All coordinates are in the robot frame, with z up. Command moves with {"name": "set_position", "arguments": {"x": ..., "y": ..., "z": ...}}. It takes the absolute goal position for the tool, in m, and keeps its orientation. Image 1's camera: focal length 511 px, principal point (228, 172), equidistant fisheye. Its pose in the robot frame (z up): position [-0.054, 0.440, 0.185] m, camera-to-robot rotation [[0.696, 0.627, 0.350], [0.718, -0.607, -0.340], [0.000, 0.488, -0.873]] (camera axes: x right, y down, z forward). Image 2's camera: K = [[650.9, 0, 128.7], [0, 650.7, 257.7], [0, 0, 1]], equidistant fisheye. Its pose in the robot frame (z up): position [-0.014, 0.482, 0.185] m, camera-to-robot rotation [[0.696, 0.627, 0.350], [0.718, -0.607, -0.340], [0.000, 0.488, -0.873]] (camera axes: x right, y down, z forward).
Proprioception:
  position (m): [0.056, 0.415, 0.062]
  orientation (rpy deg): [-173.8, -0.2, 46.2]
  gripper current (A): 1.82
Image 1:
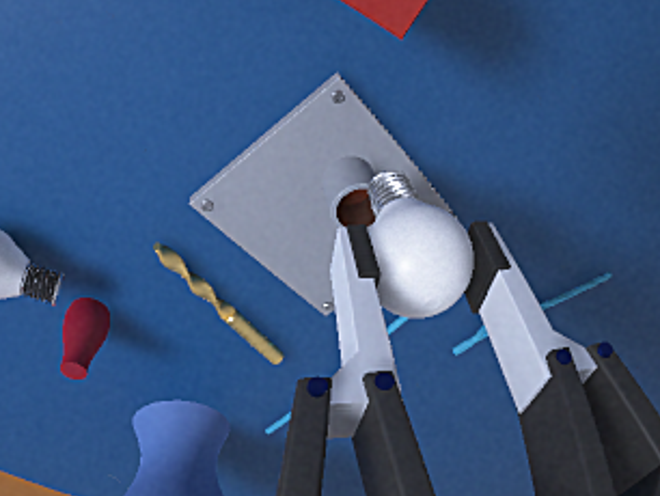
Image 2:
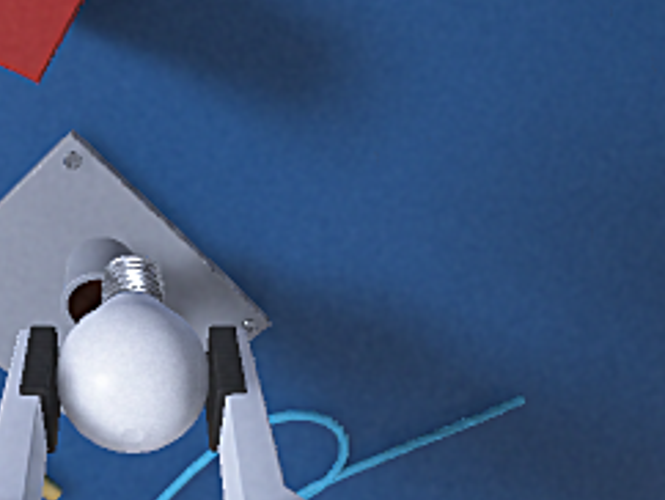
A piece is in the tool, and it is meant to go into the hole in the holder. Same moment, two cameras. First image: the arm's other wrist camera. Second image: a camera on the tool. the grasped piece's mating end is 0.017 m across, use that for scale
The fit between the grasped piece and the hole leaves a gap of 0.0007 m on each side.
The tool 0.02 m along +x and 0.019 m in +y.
{"name": "set_position", "arguments": {"x": 0.076, "y": 0.434, "z": 0.062}}
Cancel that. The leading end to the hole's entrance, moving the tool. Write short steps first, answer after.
Now at [0.056, 0.415, 0.062]
Move by [0.001, -0.014, -0.001]
x: 0.056 + 0.001 = 0.057
y: 0.415 - 0.014 = 0.401
z: 0.062 - 0.001 = 0.061
Answer: {"name": "set_position", "arguments": {"x": 0.057, "y": 0.401, "z": 0.061}}
